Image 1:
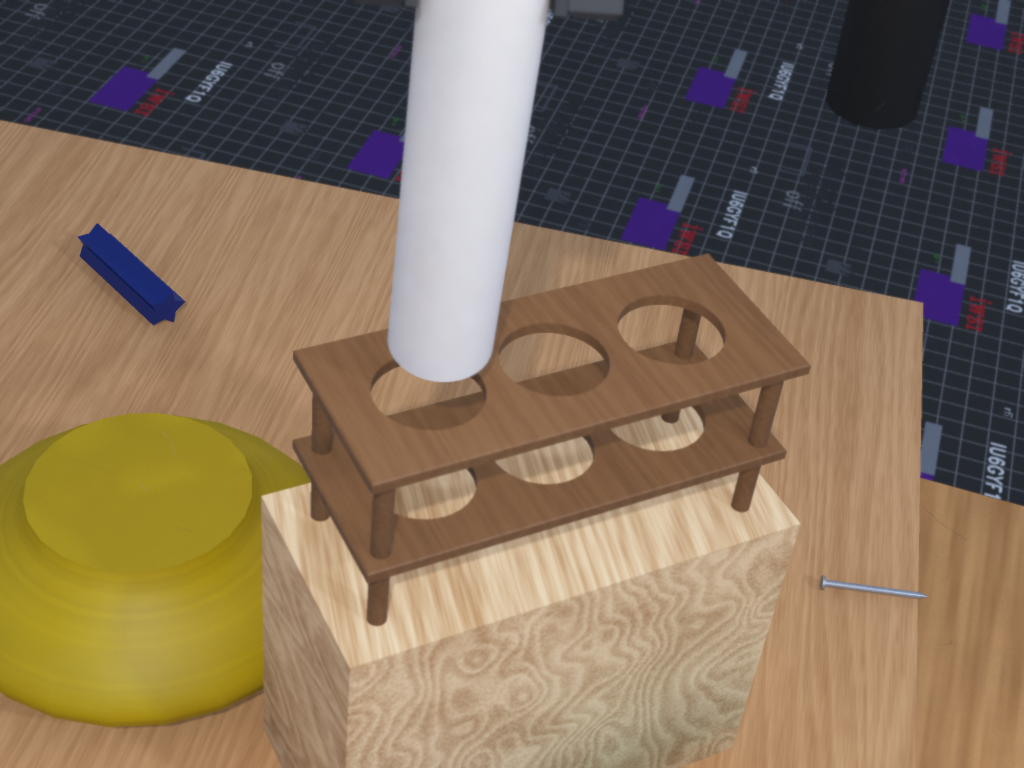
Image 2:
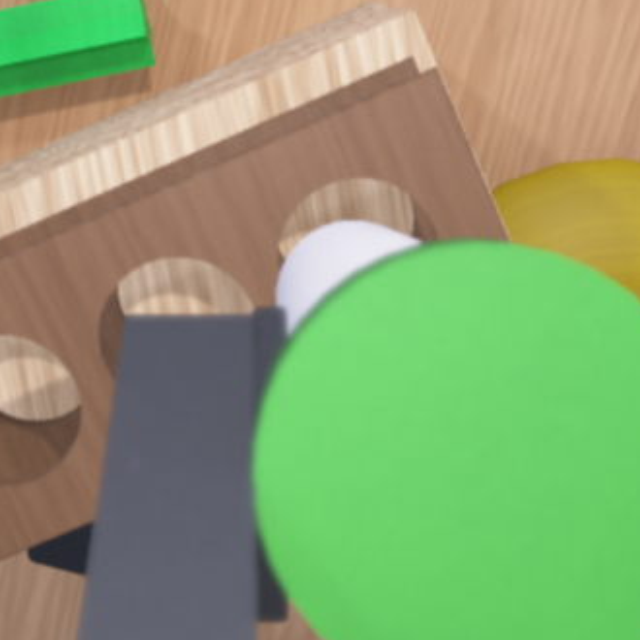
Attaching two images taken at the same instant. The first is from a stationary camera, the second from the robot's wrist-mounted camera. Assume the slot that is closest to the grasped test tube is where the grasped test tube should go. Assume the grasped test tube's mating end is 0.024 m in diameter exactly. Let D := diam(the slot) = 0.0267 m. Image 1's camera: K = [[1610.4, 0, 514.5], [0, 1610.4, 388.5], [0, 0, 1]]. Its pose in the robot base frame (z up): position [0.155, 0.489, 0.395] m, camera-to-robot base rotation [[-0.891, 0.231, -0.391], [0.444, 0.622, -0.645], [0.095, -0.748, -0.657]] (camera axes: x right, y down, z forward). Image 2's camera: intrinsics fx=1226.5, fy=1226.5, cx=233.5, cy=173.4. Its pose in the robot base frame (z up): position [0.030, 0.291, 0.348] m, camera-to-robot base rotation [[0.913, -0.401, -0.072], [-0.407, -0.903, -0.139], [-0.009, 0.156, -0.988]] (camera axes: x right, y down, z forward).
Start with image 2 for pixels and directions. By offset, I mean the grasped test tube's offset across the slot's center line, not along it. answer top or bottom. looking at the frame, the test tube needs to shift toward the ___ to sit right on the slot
top

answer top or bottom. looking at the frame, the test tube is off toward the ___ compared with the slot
bottom

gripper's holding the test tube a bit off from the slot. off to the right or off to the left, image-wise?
to the left

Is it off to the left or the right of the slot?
left

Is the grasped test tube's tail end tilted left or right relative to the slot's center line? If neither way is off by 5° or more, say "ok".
ok

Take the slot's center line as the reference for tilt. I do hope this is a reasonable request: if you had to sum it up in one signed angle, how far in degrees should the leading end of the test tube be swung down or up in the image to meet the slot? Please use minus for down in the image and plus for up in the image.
+9°

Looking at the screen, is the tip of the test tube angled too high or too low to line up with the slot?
Too low
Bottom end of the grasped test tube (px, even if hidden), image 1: (440, 344)
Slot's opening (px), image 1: (428, 390)
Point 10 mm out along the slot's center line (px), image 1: (431, 357)
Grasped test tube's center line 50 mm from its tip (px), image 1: (460, 183)
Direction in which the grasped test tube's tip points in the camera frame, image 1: [-0.12, 0.63, 0.77]
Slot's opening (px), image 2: (358, 258)
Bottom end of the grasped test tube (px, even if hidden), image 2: (352, 296)
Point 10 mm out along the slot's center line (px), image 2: (364, 272)
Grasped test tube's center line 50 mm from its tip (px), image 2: (382, 337)
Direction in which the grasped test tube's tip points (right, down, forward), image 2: [0.03, 0.01, 1.00]
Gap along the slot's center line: 11 mm
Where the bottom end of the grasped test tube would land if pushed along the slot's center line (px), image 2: (346, 279)
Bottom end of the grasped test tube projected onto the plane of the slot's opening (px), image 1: (437, 380)

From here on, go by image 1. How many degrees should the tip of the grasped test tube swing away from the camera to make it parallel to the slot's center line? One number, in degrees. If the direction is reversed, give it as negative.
-9

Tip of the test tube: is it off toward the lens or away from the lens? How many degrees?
Away from the lens, 9°
